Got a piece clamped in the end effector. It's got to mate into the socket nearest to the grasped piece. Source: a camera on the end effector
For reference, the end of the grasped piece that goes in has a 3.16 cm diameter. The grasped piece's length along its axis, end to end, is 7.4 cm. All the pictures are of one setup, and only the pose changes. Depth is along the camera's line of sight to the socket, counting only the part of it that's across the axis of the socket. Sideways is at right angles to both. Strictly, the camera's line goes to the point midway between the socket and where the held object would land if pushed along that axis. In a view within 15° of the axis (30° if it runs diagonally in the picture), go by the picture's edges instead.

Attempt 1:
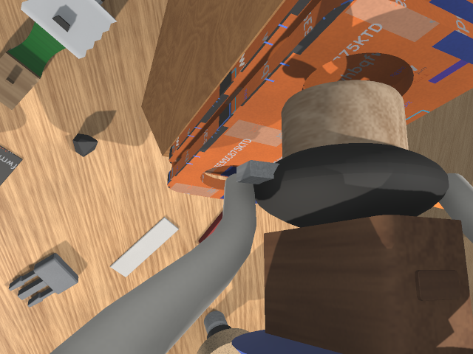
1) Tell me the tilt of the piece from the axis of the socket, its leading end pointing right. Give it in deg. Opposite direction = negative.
3
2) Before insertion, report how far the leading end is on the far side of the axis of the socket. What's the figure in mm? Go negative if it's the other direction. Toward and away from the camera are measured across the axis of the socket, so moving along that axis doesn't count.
-13
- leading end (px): (340, 105)
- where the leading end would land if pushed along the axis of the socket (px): (336, 66)
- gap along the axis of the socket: 13 mm

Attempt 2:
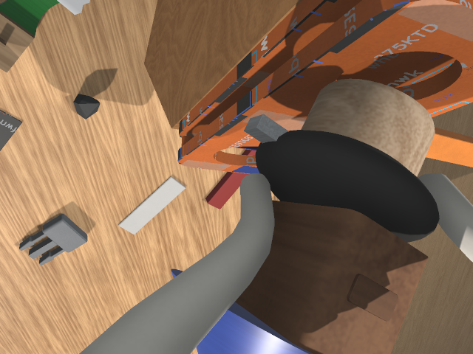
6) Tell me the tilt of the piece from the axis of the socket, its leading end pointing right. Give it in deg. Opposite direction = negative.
25
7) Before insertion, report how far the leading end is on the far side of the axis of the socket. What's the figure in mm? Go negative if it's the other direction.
-2
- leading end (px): (375, 112)
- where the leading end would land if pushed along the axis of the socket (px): (372, 82)
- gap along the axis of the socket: 9 mm

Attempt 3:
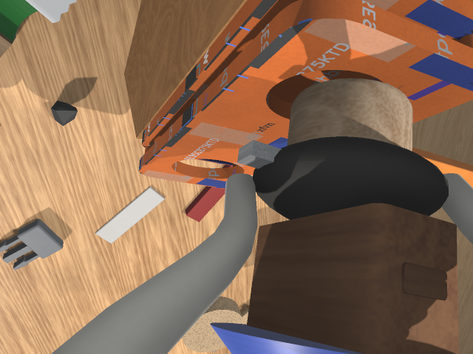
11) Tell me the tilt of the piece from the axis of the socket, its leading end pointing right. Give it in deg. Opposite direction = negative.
5
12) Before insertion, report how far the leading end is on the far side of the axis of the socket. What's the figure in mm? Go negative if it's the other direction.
2
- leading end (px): (349, 107)
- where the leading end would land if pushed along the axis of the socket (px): (349, 102)
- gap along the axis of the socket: 2 mm

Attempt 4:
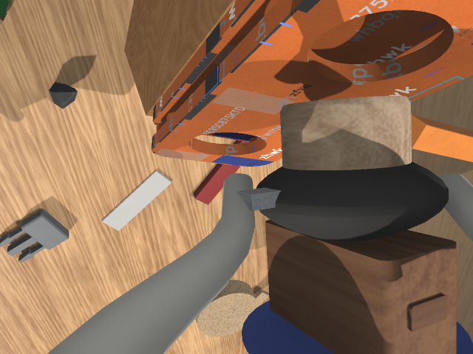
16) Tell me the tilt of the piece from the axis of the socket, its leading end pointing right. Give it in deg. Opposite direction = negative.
2
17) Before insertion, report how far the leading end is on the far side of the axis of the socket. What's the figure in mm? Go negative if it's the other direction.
5
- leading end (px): (342, 102)
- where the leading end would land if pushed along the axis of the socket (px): (340, 67)
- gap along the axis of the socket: 9 mm

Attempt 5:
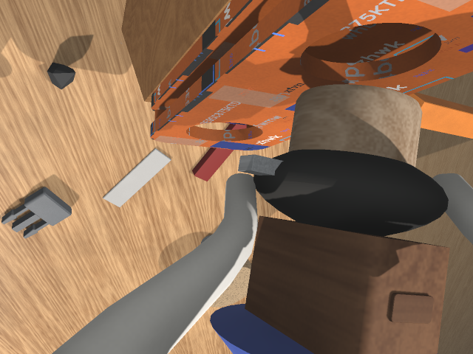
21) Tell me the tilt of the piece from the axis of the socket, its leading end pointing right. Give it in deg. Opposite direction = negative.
10
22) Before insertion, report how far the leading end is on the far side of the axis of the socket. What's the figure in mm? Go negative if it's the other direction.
8
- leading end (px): (357, 103)
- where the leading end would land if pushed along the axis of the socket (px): (355, 69)
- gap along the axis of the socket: 9 mm

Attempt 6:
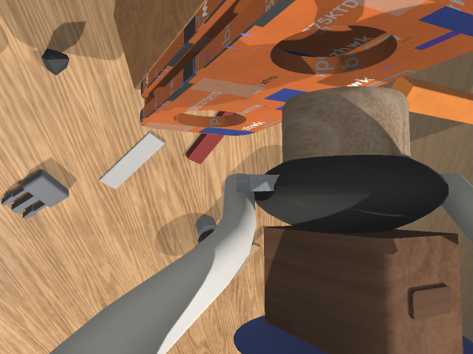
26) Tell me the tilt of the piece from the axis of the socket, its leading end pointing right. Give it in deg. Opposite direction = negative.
0
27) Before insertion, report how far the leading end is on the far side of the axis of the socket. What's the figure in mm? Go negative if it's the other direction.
0
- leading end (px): (342, 102)
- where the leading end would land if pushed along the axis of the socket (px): (341, 52)
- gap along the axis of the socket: 14 mm

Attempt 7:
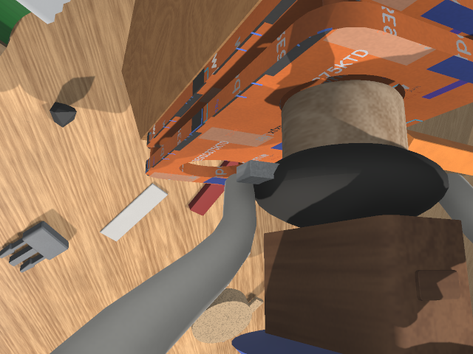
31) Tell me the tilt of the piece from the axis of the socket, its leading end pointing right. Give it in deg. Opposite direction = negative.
0
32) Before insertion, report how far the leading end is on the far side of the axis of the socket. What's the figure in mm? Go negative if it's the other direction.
0
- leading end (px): (340, 105)
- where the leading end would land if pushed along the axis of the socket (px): (340, 102)
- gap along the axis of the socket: 1 mm

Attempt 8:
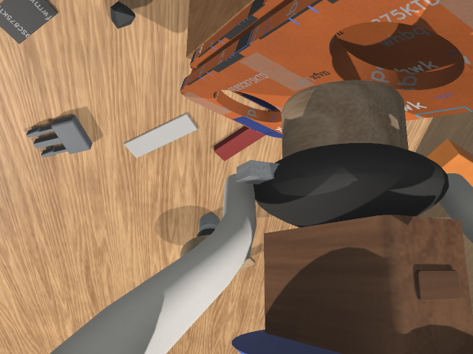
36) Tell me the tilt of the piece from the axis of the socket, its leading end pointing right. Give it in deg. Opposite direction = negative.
-19
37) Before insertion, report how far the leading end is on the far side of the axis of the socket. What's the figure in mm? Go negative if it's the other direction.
7
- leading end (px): (340, 105)
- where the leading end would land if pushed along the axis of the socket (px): (353, 63)
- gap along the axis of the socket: 12 mm
